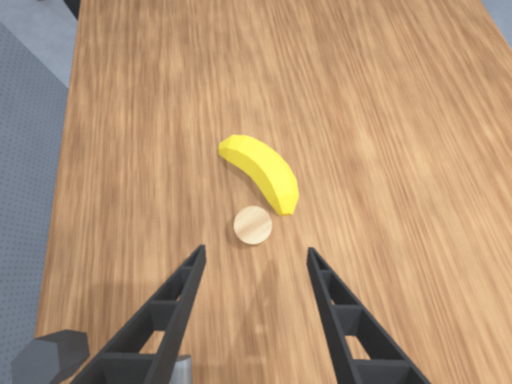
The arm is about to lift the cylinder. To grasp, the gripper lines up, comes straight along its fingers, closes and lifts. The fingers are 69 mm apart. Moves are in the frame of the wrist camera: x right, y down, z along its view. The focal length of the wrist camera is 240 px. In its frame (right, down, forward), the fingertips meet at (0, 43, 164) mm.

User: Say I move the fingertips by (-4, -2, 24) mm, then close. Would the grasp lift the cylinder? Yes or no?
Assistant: No
